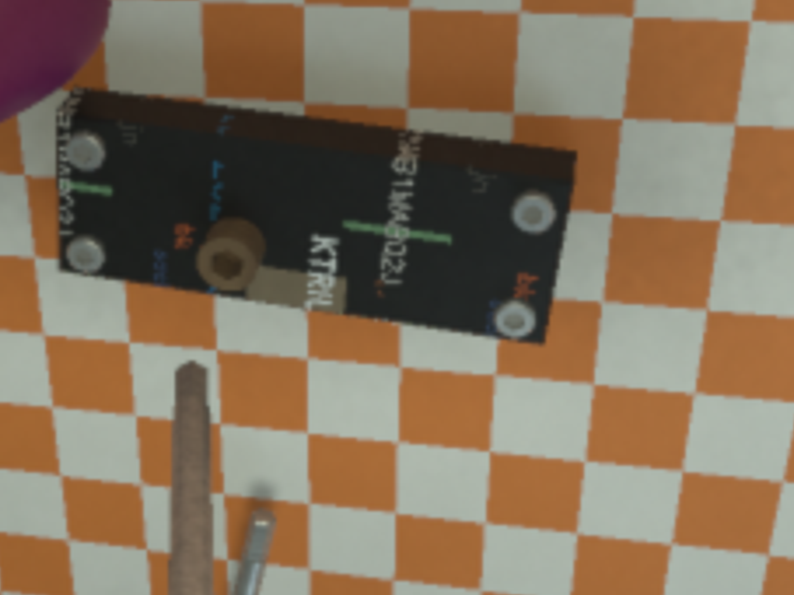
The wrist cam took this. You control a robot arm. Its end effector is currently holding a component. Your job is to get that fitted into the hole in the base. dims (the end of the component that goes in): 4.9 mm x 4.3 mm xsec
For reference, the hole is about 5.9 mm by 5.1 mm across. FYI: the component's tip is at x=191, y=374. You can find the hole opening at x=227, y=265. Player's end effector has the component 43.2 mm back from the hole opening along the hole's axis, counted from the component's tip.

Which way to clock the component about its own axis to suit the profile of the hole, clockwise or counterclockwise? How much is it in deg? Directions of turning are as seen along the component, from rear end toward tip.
Unclear from this view: probably between 7° clockwise and 26° counterclockwise. A closer look or another angle would help.

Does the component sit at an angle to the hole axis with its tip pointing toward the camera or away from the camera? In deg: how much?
10° away

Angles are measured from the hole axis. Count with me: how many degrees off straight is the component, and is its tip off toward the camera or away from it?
10 degrees, away from the camera.

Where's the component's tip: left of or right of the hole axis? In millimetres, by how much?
1.5 mm right

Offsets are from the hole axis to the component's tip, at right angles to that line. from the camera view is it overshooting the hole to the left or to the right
to the right

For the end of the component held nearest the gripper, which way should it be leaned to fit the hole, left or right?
left

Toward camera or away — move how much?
9.3 mm away from the camera.

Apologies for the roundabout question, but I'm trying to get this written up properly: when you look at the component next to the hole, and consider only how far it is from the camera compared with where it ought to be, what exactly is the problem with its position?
It's too close to the camera
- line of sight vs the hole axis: 33°
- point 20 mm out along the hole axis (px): x=198, y=330
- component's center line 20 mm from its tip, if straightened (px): x=154, y=464
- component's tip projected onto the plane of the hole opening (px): x=255, y=223
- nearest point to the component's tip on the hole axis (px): x=160, y=419
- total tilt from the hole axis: 14°
